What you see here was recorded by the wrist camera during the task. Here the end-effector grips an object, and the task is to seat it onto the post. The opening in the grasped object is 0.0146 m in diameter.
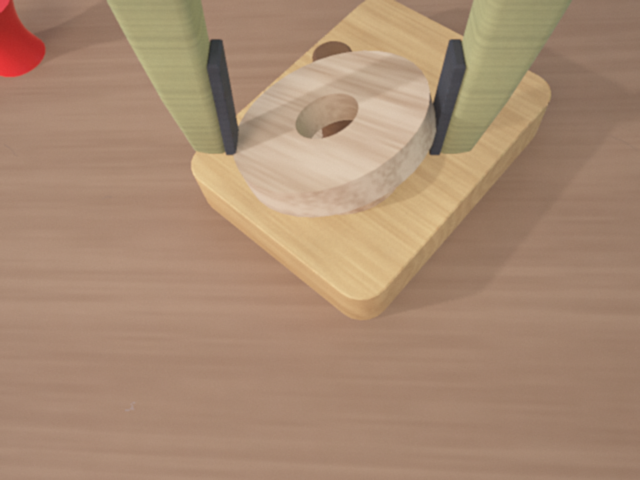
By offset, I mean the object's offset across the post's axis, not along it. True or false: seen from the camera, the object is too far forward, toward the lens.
True
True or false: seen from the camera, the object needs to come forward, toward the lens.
False
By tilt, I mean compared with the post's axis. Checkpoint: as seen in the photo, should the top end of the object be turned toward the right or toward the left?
right
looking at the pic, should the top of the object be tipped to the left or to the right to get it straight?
right
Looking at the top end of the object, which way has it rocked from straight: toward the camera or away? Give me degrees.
Away from the camera, 14°
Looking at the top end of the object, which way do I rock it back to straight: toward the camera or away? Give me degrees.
Toward the camera, 14°
